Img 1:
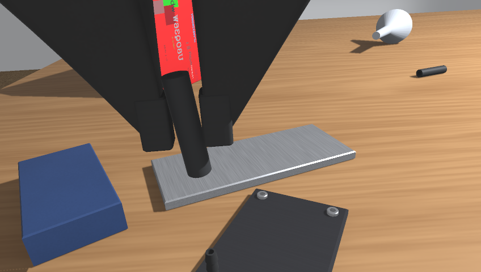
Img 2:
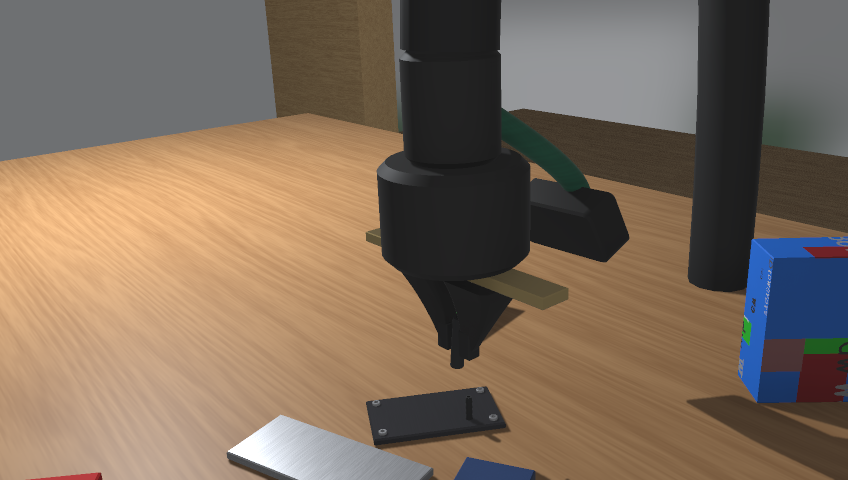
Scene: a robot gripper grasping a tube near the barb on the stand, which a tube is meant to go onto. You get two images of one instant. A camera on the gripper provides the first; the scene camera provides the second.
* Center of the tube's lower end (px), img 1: (199, 171)
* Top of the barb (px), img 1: (210, 251)
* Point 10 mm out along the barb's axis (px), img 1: (207, 225)
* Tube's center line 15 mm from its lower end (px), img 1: (187, 126)
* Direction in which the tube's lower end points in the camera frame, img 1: [0.16, 0.88, 0.44]
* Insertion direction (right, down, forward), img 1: [0.05, 0.90, 0.43]
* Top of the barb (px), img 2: (468, 396)
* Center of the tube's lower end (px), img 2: (456, 365)
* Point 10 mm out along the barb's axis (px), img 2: (468, 380)
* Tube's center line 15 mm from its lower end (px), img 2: (458, 341)
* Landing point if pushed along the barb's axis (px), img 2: (458, 403)
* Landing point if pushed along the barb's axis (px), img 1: (207, 231)
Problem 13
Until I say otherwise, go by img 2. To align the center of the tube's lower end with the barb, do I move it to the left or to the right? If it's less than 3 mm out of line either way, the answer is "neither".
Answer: Right
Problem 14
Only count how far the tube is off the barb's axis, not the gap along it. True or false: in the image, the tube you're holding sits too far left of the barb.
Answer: True
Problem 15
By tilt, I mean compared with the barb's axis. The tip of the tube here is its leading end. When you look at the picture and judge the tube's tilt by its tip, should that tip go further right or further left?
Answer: The tip should go further right.
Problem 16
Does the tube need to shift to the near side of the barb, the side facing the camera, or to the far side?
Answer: far
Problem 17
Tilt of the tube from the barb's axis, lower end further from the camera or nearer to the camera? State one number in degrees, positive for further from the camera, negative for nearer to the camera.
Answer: +5
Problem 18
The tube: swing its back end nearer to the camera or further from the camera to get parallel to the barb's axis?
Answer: Further
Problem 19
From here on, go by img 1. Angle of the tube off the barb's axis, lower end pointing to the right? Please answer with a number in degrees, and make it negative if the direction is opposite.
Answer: +6
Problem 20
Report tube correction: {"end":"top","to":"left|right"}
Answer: {"end":"top","to":"right"}
